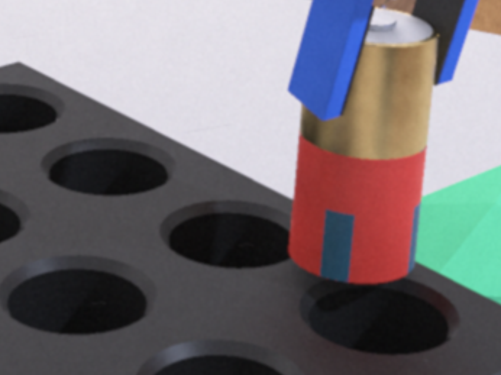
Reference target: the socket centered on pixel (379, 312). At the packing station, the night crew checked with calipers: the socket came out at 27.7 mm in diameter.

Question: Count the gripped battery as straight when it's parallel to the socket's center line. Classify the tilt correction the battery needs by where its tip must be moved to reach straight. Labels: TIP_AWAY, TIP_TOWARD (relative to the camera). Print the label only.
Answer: TIP_AWAY
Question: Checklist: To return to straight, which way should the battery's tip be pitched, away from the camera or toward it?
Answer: The tip should be pitched 3° away from the camera.
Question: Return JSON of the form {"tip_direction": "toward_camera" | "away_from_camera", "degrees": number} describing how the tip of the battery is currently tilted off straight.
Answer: {"tip_direction": "toward_camera", "degrees": 3}
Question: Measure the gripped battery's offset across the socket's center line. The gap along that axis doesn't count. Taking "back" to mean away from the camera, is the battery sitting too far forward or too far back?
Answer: too far back
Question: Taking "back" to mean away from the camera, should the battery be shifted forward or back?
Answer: forward
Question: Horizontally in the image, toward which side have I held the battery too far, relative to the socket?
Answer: The left.
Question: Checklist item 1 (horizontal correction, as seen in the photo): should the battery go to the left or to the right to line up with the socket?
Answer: Right
